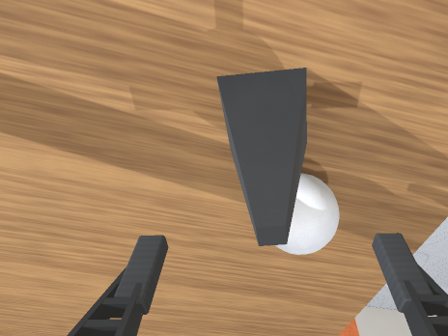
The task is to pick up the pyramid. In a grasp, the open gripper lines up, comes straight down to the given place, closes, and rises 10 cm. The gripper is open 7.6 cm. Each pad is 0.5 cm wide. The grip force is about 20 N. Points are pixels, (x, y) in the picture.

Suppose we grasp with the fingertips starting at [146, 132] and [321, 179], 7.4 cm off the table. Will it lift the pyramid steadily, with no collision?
No
